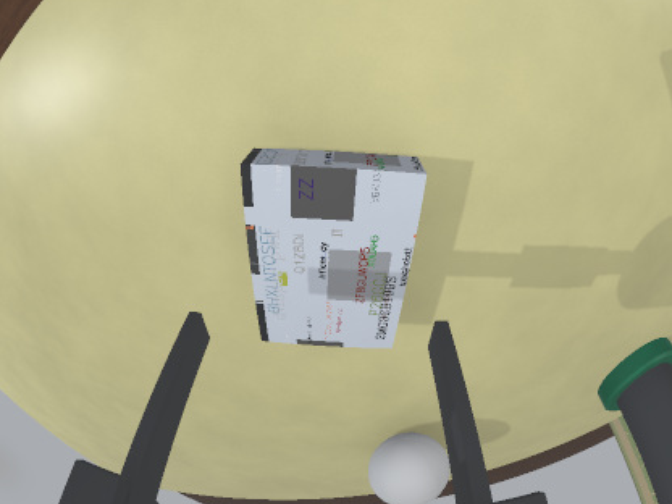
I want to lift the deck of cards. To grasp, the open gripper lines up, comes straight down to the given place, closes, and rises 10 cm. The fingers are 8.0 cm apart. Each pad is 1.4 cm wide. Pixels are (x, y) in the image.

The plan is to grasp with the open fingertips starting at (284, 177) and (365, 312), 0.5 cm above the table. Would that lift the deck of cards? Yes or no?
No
